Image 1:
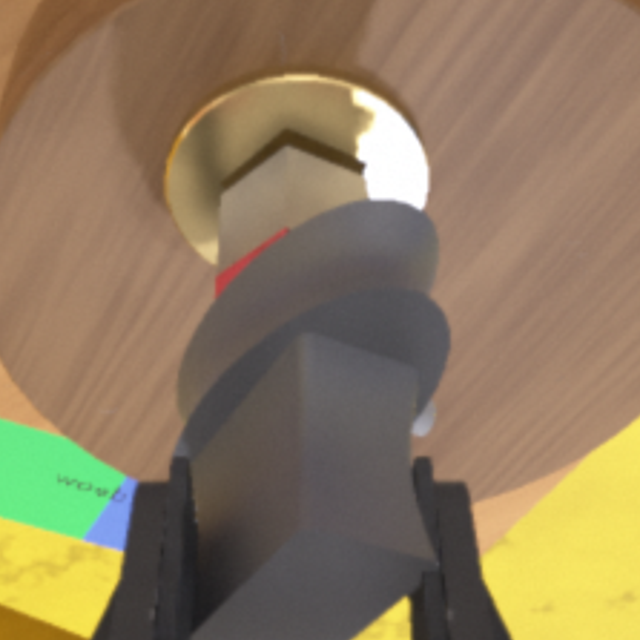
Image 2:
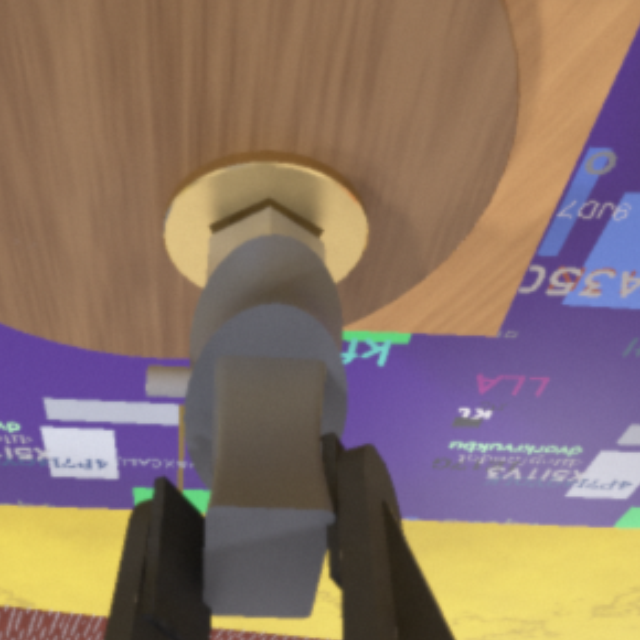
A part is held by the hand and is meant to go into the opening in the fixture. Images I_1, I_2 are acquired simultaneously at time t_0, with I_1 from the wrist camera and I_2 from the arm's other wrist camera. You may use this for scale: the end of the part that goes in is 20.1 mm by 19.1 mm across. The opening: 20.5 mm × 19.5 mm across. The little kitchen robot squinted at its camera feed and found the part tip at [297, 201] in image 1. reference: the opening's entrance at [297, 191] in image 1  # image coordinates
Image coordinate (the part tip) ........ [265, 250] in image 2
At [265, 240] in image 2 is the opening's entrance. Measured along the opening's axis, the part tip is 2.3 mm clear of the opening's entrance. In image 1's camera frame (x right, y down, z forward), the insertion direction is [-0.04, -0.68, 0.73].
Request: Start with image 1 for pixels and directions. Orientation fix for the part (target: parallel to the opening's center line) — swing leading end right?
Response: no
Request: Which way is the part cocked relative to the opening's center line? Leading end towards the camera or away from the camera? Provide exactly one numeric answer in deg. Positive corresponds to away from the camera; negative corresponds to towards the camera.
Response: -5
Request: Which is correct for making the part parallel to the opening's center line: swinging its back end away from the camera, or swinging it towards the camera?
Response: towards
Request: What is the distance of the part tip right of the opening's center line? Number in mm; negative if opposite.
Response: -0.1
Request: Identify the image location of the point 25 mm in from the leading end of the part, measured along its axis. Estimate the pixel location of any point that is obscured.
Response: [298, 341]
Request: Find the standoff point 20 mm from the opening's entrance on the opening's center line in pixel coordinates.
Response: [303, 288]
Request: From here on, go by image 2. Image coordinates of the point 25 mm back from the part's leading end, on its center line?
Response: [265, 358]
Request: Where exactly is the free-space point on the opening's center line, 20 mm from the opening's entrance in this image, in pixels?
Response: [265, 330]
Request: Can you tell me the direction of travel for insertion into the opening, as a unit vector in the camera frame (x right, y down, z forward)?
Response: [0.00, -0.80, 0.60]
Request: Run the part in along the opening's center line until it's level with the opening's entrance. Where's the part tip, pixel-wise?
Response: [265, 240]
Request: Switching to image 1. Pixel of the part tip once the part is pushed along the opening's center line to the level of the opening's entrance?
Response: [297, 190]
